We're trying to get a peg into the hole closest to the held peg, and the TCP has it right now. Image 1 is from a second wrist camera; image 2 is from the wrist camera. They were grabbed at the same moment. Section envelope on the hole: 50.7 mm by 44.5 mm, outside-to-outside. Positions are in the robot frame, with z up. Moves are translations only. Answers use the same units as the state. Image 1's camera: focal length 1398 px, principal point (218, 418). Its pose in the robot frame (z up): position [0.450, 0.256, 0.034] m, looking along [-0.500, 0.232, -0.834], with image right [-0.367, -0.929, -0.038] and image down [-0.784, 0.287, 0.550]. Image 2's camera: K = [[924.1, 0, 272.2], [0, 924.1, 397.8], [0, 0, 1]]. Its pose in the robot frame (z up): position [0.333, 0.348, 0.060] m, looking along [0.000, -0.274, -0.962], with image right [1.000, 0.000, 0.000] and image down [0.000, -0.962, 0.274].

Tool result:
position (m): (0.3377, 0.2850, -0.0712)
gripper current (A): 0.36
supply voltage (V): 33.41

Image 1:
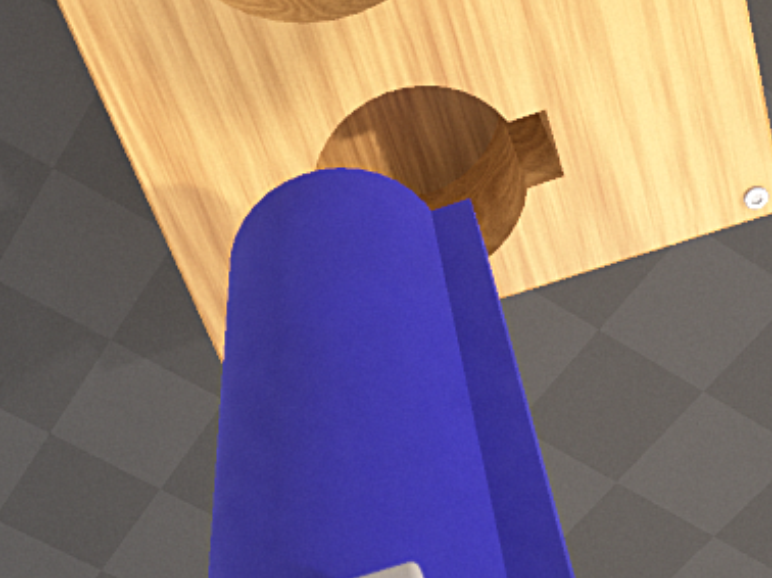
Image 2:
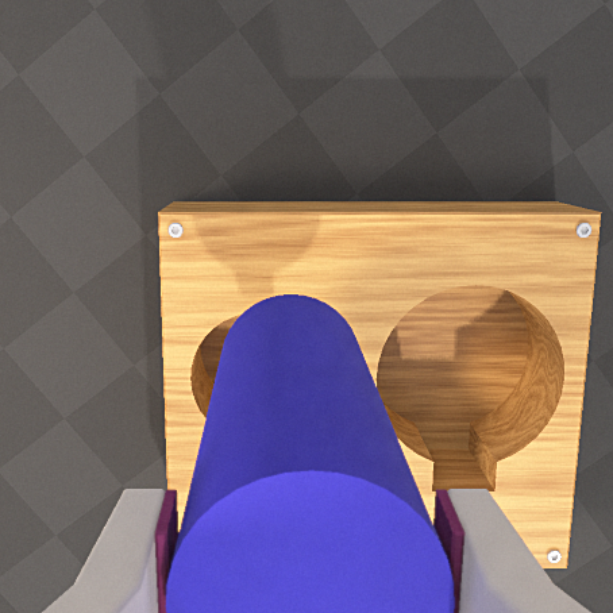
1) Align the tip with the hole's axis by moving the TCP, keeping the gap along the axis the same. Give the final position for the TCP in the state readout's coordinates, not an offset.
(0.3277, 0.2691, -0.0712)
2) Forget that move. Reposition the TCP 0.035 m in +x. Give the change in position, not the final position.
(0.0350, 0.0000, 0.0000)
